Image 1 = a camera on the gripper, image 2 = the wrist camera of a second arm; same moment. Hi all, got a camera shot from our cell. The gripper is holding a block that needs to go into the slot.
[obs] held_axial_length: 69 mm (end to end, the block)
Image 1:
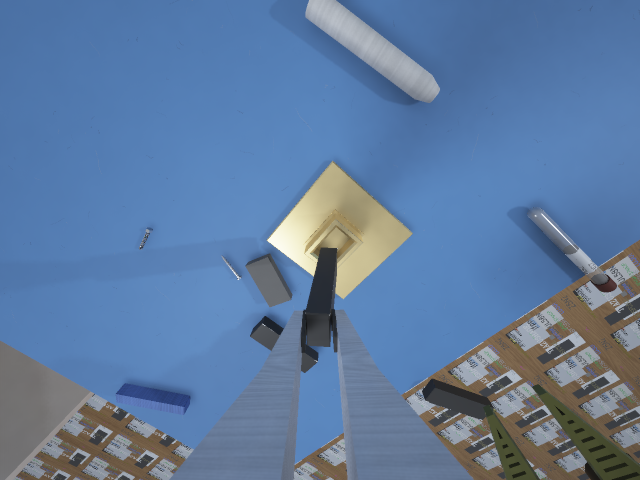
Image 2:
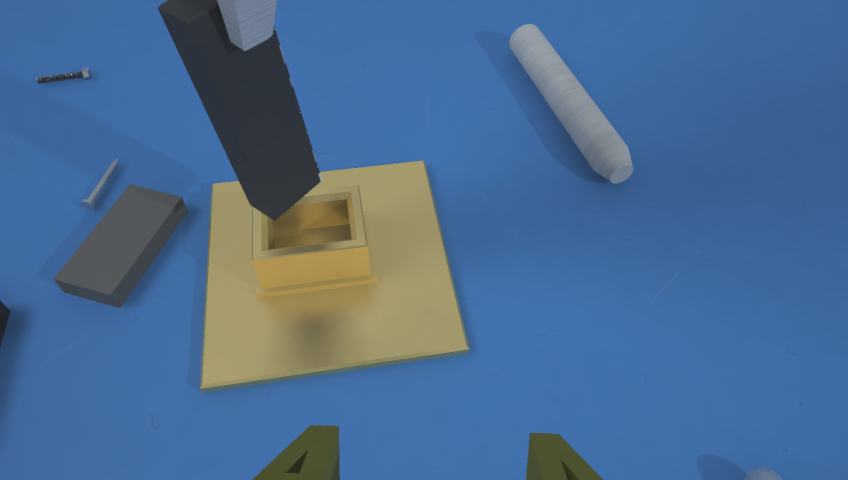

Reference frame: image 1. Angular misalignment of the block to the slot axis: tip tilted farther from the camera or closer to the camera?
Closer
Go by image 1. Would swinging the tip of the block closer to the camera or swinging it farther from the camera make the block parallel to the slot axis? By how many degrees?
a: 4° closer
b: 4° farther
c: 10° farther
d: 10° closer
b
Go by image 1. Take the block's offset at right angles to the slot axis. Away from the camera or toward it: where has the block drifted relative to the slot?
Away from it
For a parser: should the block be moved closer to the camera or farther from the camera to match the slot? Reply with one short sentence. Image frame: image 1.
It should be moved closer to the camera.
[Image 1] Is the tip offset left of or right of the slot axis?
Left
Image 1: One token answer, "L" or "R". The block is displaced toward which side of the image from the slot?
L
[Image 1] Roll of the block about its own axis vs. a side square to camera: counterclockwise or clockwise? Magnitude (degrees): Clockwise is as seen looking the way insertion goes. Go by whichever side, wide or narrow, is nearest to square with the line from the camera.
Counterclockwise, 8°
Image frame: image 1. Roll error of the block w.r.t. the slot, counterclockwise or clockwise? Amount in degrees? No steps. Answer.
Counterclockwise, 41°
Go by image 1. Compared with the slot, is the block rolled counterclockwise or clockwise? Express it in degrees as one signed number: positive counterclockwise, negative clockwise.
41
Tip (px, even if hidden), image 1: [329, 260]
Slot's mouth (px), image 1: [333, 248]
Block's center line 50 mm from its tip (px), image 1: [322, 305]
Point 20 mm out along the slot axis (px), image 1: [333, 259]
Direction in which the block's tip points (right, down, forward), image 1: [0.11, -0.42, 0.90]
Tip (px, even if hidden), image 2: [287, 193]
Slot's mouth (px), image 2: [308, 220]
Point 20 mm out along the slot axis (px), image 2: [299, 178]
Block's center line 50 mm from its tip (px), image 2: [235, 61]
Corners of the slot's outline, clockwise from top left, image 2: [266, 204], [346, 195], [351, 236], [267, 246]
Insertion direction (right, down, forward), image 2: [-0.01, 0.61, 0.79]
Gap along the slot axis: 14 mm
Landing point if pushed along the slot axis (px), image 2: [293, 222]
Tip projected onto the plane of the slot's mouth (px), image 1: [329, 252]
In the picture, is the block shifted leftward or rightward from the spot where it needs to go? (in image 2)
It's shifted leftward.
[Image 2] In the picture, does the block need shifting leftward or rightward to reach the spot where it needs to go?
It needs shifting rightward.
